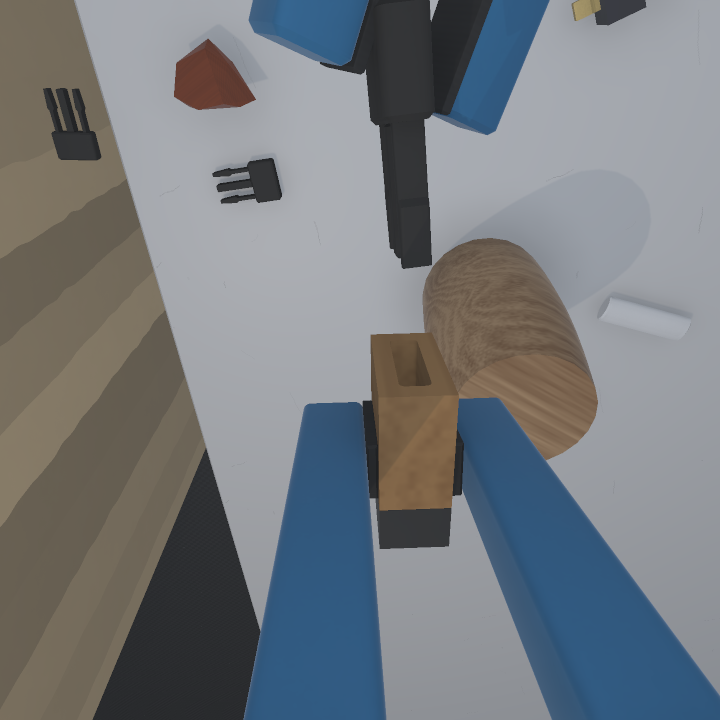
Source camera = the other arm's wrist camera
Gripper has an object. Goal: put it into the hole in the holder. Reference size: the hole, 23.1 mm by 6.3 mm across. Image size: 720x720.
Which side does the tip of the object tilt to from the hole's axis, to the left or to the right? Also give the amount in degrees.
right, 5°
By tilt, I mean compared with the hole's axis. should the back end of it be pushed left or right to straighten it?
right
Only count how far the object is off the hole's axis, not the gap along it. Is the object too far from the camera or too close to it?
Too far from the camera, by 6 mm.
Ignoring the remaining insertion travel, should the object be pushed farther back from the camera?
No.
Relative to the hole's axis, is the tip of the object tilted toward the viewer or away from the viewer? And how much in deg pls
away, 1°
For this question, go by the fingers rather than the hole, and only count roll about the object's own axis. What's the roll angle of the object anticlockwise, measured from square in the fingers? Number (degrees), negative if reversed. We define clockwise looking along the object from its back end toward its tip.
-32
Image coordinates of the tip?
(409, 255)
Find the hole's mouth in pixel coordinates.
(408, 360)
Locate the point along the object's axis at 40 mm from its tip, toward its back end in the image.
(392, 23)
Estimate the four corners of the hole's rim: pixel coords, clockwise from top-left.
(389, 340), (416, 339), (432, 385), (399, 386)
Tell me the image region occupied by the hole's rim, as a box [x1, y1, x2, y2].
[389, 339, 432, 386]
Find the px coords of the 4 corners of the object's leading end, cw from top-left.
(389, 247), (414, 243), (432, 265), (402, 269)
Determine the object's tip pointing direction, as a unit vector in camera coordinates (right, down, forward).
[0.11, 0.91, 0.41]
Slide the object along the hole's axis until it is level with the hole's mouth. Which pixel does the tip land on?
(407, 348)
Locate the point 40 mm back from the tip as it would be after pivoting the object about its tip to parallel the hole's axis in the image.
(413, 21)
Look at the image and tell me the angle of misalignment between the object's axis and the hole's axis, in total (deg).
5°
